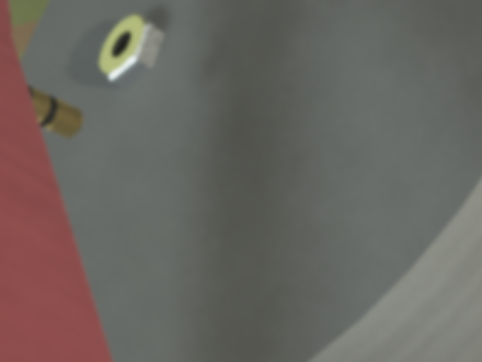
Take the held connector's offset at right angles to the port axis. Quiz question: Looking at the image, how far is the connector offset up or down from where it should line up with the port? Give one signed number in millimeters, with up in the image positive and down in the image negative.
-10.9 mm

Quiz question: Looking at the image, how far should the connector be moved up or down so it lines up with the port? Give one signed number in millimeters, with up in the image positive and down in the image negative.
+10.9 mm

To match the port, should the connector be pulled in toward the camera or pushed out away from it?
Pushed out

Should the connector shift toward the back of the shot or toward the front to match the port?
Toward the back

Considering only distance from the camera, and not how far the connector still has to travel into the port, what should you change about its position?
Move it farther from the camera

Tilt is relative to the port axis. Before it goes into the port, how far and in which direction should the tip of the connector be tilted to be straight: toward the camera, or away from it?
10° toward the camera

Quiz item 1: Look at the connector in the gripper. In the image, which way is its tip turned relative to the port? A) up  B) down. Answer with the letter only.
A

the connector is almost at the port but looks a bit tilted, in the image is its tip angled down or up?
its tip is angled up.
